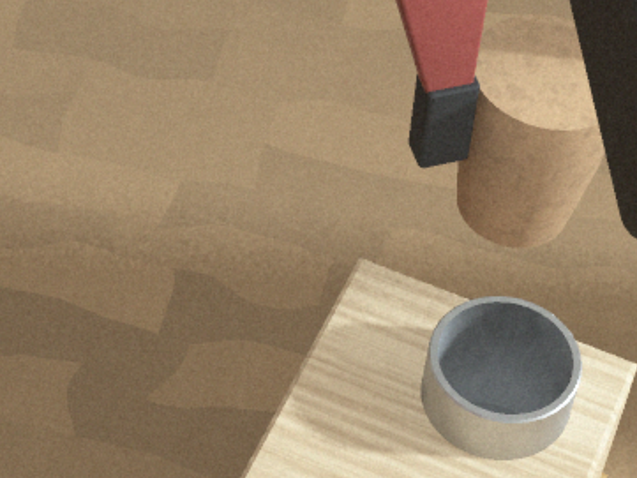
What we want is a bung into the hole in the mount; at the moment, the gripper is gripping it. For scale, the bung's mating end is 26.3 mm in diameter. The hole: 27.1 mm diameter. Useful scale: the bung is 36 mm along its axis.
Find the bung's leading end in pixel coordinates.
(512, 203)
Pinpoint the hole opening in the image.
(505, 356)
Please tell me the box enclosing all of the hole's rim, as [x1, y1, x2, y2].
[437, 302, 573, 414]
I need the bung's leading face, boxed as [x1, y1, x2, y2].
[456, 161, 568, 247]
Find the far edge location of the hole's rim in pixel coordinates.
(517, 304)
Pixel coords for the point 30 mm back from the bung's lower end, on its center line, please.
(543, 94)
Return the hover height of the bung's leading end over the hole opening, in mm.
35.9 mm
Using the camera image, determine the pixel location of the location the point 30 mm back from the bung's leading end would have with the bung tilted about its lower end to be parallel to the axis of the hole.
(537, 96)
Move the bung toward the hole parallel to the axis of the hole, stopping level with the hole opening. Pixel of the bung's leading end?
(486, 316)
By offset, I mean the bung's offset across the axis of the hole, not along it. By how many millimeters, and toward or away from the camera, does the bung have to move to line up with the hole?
8.6 mm toward the camera.
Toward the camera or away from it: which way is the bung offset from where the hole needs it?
Away
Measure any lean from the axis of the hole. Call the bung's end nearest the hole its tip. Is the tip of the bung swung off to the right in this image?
No.
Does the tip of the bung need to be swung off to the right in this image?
Yes.
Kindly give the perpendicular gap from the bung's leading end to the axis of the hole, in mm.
10.2 mm
